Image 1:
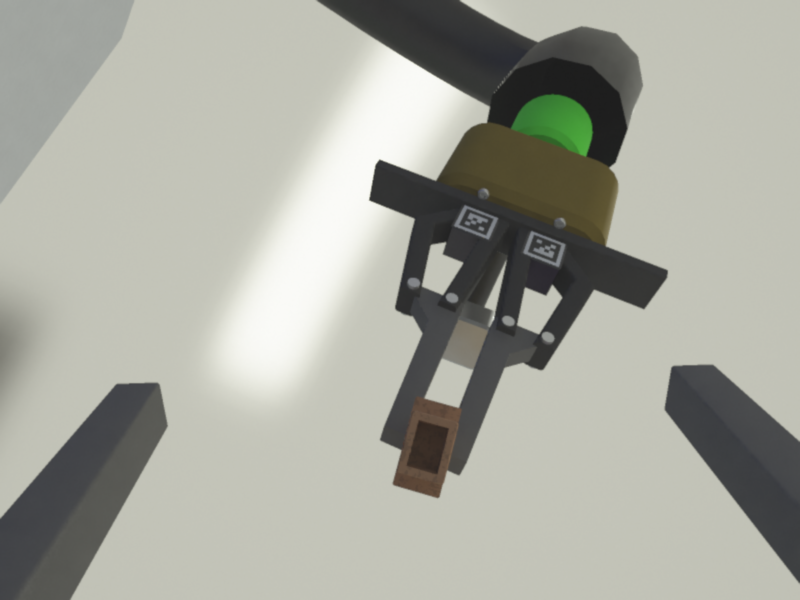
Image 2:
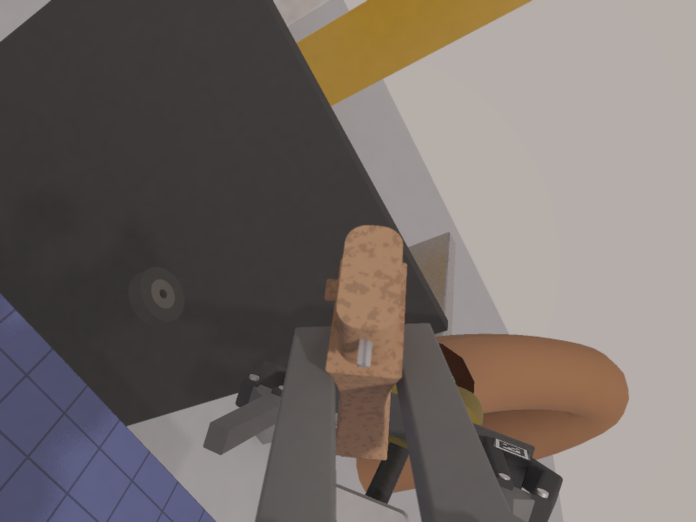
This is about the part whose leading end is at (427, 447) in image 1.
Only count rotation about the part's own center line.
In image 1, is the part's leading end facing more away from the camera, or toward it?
toward
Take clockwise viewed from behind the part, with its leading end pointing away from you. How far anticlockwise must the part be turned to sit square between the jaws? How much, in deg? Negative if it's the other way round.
+7.9
